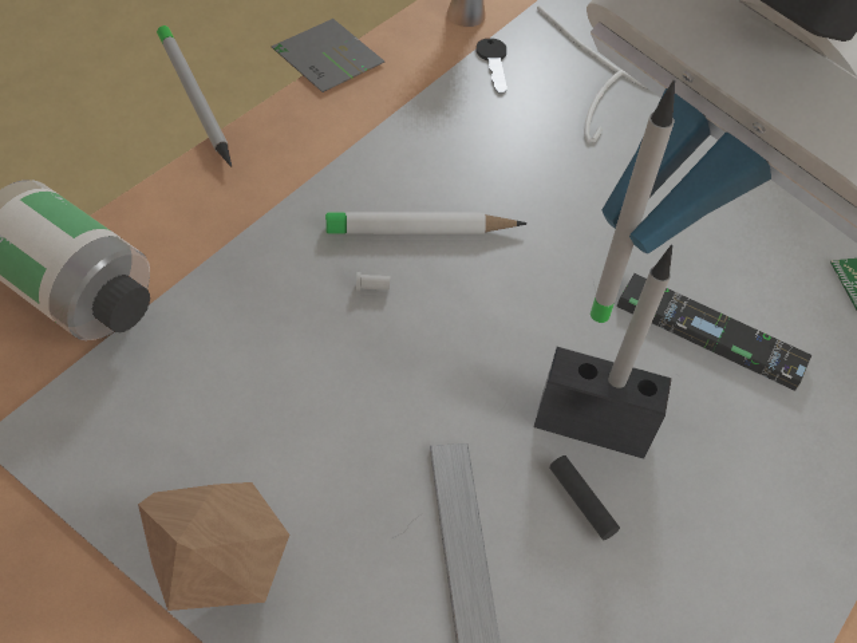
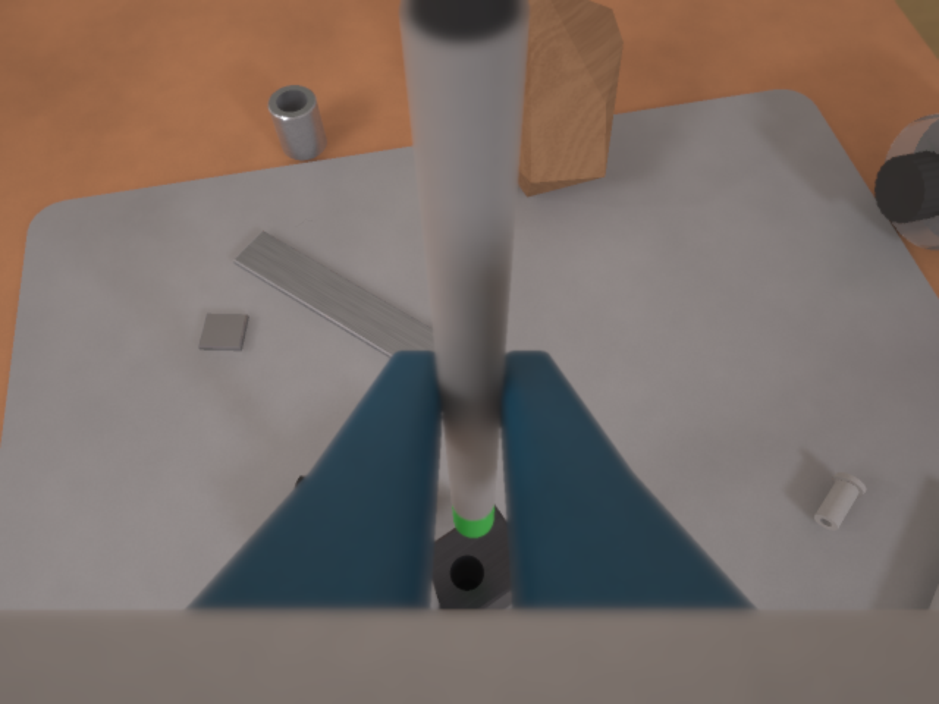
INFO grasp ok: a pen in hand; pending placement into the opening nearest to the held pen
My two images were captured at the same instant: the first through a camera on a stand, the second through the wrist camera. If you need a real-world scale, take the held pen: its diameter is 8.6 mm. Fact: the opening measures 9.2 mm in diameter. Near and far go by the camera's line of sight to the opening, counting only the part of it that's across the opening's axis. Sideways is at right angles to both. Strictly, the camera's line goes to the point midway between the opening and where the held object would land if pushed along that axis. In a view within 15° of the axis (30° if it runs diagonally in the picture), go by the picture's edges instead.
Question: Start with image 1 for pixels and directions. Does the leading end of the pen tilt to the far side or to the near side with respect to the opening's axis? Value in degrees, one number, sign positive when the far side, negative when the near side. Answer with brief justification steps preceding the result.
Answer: If it were straight, the pen would be seen about 40° from end-on
It's seen about 37° from end-on
Its rear end leans 40 - 37 = 3° to the near side, so its leading end points to the far side
Answer: 3
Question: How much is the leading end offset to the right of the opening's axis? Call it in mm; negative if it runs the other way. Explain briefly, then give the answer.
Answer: Leading end at (599, 316), opening at (587, 371)
Gap along the axis ≈ 43.4 mm
Pushed straight in, it lands at (579, 372)
Its miss has a component of 7.1 px left
Scale that way ≈ 2.18 px/mm
Offset = 7.1 / 2.18 = 3.3 mm
Answer: -3.3
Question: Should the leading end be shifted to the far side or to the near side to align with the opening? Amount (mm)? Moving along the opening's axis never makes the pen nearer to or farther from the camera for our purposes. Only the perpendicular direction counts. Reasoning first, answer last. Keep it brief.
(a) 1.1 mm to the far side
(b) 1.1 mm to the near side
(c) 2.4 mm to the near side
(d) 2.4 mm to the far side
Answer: Leading end at (599, 316), opening at (587, 371)
Gap along the axis ≈ 43.4 mm
Pushed straight in, it lands at (579, 372)
Its miss has a component of 4.2 px to the near side
Scale that way ≈ 1.72 px/mm
Offset = 4.2 / 1.72 = 2.4 mm
Answer: d
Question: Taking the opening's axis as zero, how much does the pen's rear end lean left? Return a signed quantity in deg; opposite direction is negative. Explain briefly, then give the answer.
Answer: Leading end at (599, 316)
50 mm back along its center line: (623, 241)
If it were straight, that would be at (626, 238)
The difference has a component of 2.2 px left
At about 2.58 px/mm, that's 2.2 / 2.58 = 0.9 mm
Its rear end leans asin(0.9 / 50) = 1° that way, so its leading end points right
Answer: 1
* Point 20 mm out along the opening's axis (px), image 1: (596, 346)
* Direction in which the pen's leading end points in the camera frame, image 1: [-0.05, 0.58, 0.82]
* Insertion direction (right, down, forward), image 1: [-0.08, 0.60, 0.79]
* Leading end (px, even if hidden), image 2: (473, 518)
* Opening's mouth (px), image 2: (467, 572)
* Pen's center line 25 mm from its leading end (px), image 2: (472, 478)
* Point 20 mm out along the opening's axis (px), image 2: (466, 558)
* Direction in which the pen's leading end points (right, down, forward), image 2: [0.01, 0.51, 0.86]
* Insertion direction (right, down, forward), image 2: [0.00, 0.47, 0.88]
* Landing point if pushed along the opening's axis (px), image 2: (473, 558)
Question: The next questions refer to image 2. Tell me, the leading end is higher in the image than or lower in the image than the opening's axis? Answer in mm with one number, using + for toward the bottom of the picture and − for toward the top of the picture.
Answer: -3.7
